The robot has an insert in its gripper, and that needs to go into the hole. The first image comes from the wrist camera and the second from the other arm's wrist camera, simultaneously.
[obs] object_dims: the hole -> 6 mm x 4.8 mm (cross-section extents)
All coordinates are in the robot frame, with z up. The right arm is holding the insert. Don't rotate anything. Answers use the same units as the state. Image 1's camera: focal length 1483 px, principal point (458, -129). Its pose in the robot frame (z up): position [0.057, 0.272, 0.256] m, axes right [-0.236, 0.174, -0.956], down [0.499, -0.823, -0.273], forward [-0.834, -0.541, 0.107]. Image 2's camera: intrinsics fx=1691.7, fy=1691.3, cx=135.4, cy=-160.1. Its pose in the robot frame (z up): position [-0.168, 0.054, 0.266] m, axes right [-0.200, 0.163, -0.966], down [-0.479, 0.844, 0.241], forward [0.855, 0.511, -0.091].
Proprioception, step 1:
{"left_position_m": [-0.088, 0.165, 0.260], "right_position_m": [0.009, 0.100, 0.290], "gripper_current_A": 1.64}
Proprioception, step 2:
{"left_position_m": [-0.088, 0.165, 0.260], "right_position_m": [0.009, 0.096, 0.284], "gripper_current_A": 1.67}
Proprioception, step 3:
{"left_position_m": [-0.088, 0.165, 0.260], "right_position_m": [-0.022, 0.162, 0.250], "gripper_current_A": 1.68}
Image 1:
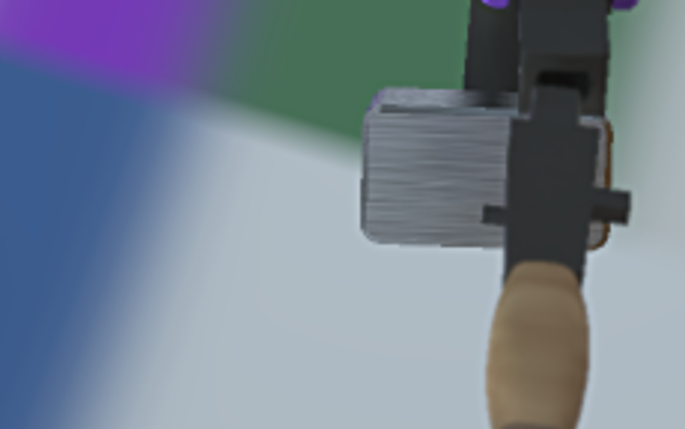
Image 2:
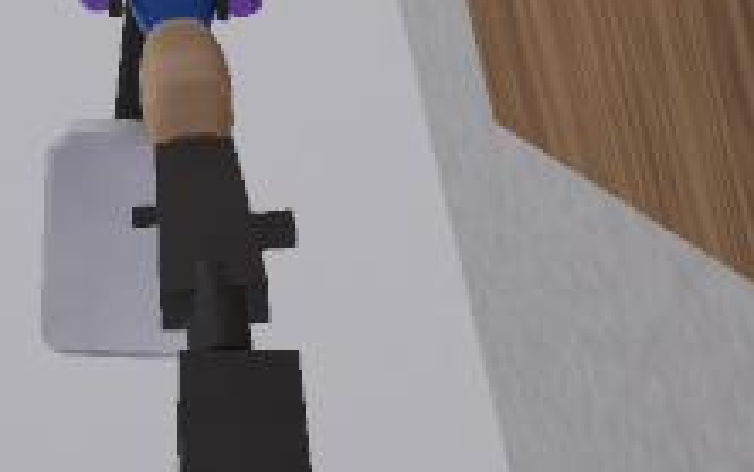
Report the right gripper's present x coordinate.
-0.022 m
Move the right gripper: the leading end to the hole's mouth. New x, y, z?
[-0.025, 0.161, 0.250]
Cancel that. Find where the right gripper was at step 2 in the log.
[0.009, 0.096, 0.284]
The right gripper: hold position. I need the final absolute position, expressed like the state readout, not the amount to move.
[-0.022, 0.162, 0.250]
